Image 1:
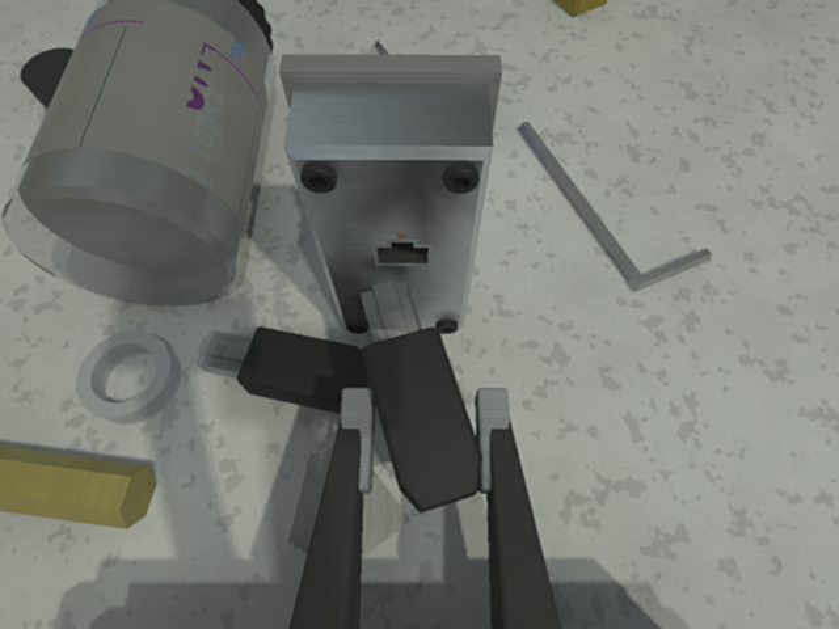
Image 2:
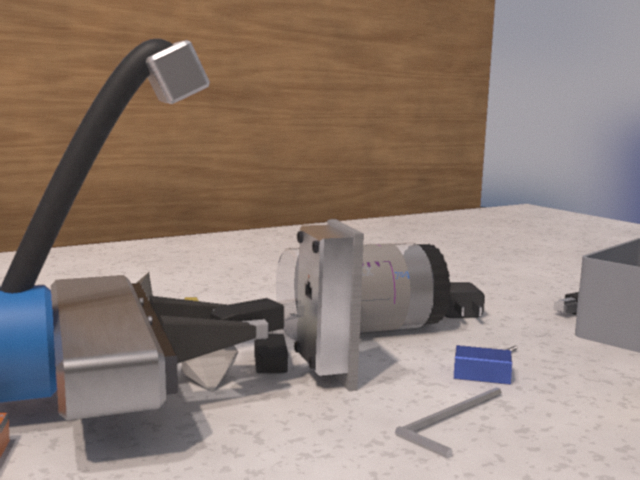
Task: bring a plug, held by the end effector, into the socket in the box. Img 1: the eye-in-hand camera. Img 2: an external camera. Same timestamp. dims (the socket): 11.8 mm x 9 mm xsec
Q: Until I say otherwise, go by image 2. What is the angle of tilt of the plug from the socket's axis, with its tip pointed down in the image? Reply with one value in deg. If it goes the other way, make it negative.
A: -6
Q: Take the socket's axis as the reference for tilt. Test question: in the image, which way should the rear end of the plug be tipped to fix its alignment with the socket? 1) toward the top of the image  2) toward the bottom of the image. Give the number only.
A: 1
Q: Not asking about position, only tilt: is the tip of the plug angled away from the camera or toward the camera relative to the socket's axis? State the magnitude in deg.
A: Away, 16 degrees
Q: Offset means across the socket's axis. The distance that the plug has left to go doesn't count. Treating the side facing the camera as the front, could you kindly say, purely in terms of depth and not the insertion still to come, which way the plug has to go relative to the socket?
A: Toward the front
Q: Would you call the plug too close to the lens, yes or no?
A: No
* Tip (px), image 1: [384, 293]
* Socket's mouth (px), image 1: [403, 255]
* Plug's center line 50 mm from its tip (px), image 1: [445, 494]
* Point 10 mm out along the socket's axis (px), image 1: [402, 293]
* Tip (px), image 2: [298, 308]
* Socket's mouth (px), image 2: [308, 291]
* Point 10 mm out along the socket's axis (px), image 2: [291, 292]
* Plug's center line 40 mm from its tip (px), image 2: [235, 320]
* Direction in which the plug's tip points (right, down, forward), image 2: [0.81, -0.11, 0.58]
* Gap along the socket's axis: 3.9 mm
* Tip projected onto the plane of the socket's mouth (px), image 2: [305, 308]
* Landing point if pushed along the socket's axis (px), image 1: [384, 279]
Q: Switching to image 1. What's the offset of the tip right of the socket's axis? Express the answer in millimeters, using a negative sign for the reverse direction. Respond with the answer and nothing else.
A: -4.2
